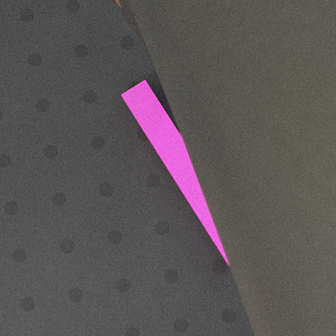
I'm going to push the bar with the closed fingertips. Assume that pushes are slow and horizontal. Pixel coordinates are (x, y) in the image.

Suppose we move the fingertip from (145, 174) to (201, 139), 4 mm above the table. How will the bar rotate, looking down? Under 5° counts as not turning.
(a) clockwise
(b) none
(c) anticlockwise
a
